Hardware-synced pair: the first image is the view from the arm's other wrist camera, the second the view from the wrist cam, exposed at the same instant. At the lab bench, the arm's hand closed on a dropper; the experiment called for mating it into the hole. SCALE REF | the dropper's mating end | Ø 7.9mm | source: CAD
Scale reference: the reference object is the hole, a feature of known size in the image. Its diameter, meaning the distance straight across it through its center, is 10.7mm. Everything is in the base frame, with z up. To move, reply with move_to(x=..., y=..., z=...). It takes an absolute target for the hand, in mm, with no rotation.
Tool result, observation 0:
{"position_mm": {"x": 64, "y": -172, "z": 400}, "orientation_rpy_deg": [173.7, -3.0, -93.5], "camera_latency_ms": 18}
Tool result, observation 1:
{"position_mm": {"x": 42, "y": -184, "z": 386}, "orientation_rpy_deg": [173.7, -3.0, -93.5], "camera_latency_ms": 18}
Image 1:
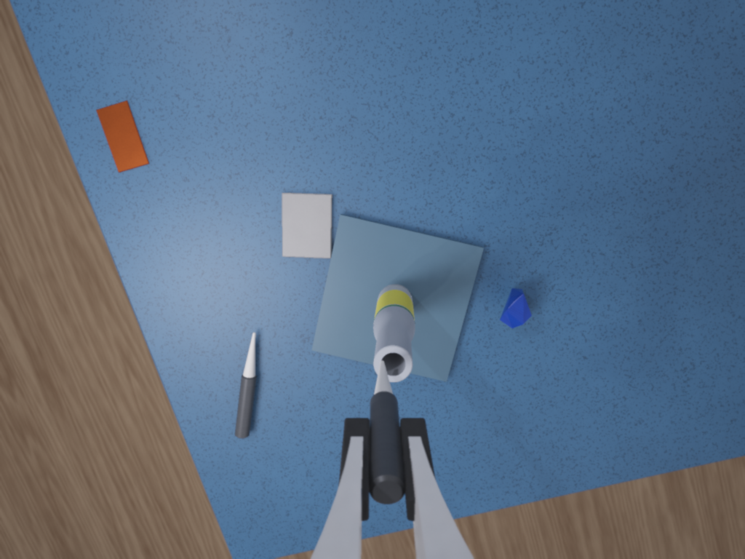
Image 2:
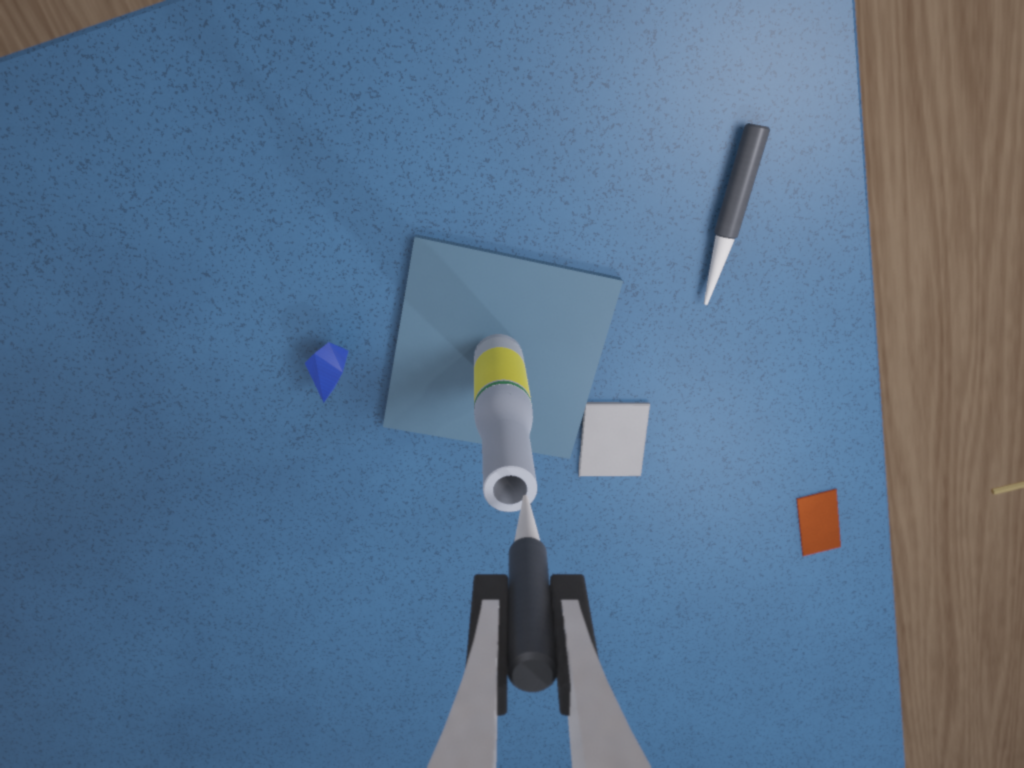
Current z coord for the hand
386 mm
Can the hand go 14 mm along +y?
move_to(x=42, y=-170, z=386)
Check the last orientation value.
[173.7, -3.0, -93.5]
